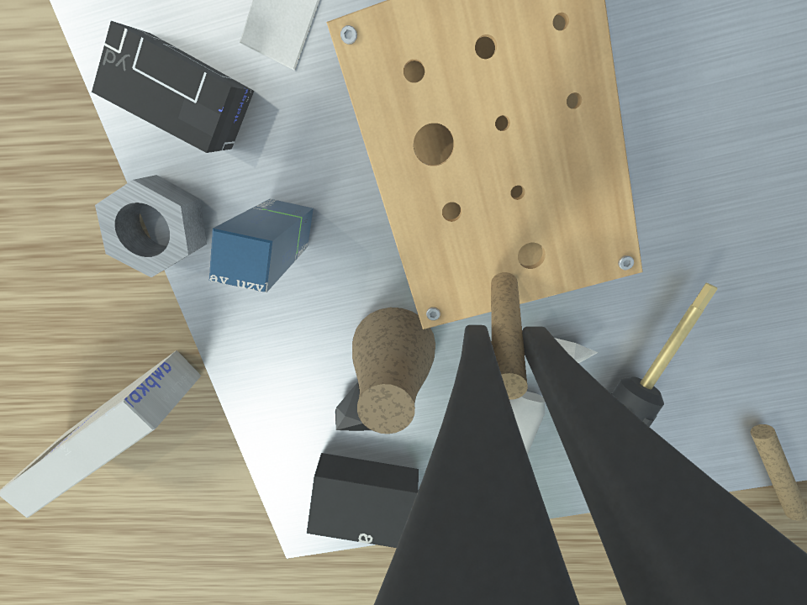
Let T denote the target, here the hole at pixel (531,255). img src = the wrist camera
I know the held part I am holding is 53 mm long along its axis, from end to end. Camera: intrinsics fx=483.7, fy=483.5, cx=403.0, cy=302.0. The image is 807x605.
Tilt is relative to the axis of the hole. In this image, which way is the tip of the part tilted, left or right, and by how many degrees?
Right, 6.4 degrees
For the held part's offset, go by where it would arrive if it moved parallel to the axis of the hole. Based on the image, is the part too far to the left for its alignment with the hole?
Yes
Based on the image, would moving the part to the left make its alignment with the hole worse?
Yes
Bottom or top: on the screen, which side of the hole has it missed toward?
bottom
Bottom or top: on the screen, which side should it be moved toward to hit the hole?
top
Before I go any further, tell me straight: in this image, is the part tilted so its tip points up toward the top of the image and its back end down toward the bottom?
Yes
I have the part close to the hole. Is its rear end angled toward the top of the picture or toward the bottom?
Bottom
